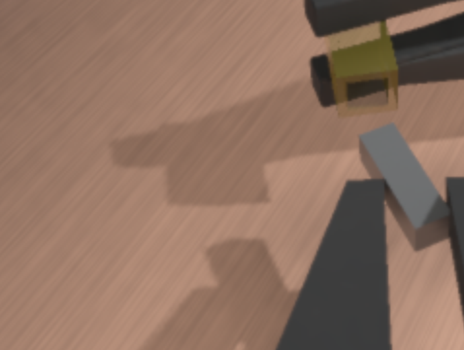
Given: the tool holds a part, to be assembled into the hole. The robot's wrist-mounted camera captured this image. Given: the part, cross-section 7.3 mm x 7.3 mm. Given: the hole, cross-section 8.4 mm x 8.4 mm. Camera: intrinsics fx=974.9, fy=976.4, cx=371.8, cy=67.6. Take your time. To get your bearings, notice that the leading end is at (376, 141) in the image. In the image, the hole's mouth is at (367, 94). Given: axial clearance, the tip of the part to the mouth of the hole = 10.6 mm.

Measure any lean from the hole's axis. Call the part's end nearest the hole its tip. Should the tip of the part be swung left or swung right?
It should be swung right.

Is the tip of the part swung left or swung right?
It's swung left.

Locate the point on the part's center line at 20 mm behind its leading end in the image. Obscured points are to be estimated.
(423, 217)

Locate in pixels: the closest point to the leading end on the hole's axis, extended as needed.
(376, 135)

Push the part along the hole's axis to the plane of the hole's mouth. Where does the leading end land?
(367, 100)

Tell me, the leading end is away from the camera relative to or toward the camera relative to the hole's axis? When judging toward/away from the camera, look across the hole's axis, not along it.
away

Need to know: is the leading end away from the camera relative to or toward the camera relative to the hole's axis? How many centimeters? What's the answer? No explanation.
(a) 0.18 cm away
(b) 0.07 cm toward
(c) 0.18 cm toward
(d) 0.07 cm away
a

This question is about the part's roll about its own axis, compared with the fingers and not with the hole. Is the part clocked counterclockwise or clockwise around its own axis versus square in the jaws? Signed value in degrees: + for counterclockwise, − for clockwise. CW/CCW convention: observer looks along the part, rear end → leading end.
+0.6

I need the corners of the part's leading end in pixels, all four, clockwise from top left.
(358, 135), (393, 122), (393, 146), (359, 159)

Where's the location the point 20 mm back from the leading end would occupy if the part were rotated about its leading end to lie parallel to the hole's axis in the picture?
(394, 227)

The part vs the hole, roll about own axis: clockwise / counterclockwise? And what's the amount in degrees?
0.0 degrees

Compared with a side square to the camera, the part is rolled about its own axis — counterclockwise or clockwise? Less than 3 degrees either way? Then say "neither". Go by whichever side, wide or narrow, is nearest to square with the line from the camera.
clockwise

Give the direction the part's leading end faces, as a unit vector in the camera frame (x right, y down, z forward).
[-0.43, -0.64, 0.64]
